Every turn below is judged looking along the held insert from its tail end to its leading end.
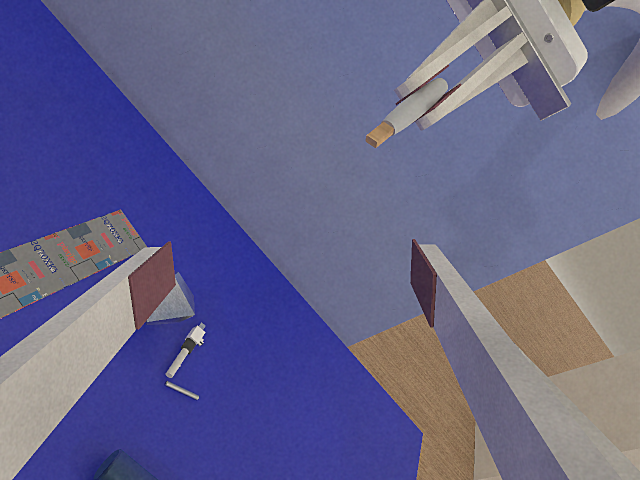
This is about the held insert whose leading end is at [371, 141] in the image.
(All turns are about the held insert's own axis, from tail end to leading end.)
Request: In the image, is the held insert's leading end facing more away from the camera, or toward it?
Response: Toward

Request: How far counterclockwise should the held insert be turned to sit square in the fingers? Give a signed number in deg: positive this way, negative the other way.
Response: 31
